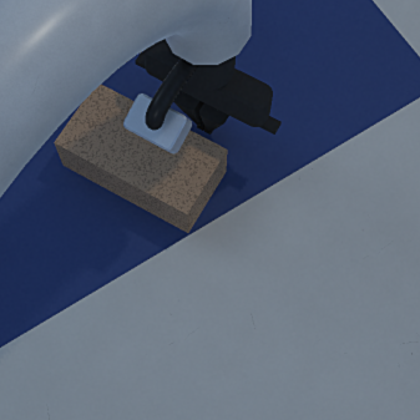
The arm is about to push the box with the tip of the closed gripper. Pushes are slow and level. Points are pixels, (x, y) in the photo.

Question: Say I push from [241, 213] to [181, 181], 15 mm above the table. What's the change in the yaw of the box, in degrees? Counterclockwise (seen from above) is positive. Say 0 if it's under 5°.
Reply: 0
